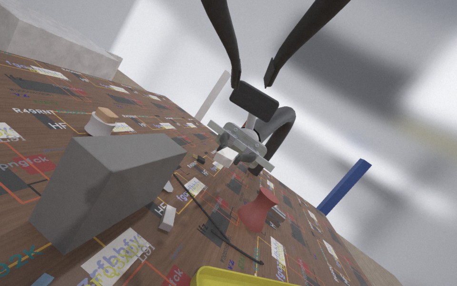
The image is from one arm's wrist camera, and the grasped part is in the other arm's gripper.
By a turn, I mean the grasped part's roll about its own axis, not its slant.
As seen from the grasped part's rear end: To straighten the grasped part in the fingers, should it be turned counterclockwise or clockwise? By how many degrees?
counterclockwise, 8.2°
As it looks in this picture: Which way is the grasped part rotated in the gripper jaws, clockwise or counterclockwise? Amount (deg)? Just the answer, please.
counterclockwise, 8.2°
